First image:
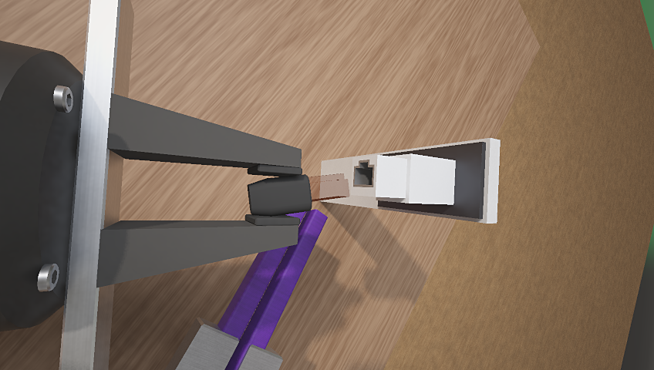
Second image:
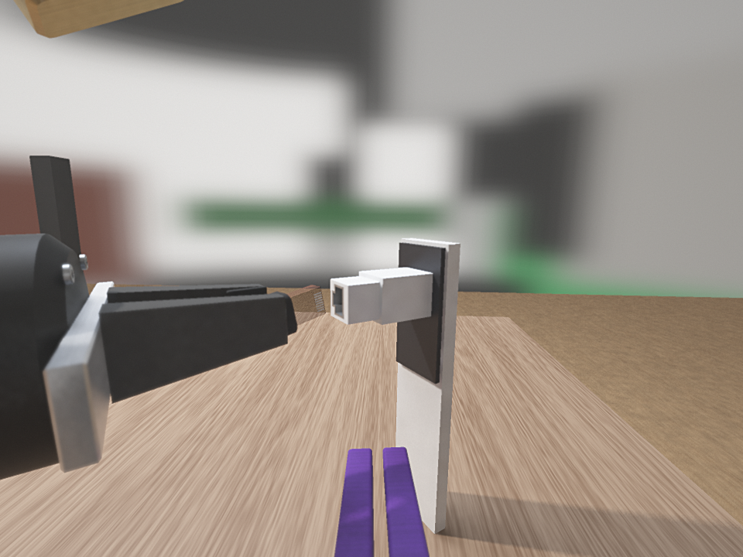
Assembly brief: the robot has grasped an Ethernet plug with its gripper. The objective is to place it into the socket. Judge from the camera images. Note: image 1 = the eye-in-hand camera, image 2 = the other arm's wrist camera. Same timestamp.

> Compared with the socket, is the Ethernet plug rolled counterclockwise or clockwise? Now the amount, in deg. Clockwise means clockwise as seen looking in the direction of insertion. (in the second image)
counterclockwise, 2°
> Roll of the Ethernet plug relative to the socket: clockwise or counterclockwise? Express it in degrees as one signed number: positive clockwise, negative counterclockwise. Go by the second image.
-2
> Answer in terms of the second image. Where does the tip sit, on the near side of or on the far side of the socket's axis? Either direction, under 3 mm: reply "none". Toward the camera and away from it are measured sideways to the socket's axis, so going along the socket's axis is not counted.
near side
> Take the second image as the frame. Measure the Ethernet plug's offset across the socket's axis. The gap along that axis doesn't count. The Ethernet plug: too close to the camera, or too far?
Too close
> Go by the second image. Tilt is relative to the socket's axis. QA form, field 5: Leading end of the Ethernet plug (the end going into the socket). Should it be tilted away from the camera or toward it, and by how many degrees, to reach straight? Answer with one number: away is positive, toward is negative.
-7°
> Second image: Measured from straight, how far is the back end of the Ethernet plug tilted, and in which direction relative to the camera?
7°, toward the camera
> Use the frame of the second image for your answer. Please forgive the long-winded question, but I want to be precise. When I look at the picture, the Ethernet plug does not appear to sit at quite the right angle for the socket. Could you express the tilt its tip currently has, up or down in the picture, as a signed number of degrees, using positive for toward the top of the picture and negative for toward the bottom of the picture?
+12°
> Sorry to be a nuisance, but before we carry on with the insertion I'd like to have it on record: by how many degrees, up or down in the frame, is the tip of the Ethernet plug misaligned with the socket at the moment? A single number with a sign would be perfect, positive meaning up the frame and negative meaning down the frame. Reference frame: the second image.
+12°
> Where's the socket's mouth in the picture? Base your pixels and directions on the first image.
(363, 176)
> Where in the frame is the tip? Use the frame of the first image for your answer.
(343, 187)
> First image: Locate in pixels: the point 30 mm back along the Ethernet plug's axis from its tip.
(264, 197)
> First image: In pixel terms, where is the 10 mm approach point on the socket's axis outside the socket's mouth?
(343, 174)
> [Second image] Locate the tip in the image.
(319, 299)
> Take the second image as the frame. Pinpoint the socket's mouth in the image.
(338, 301)
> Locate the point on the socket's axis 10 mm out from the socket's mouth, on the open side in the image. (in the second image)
(317, 303)
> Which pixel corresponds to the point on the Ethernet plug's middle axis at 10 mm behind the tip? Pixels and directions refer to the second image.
(298, 307)
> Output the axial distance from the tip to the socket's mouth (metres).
0.012 m
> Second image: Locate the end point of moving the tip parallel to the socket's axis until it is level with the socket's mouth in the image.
(344, 295)
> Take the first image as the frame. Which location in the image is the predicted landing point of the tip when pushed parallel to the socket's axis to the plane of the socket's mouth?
(367, 189)
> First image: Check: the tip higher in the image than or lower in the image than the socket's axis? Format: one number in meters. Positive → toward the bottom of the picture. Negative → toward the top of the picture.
0.005
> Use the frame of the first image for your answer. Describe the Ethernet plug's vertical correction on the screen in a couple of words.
Move it up
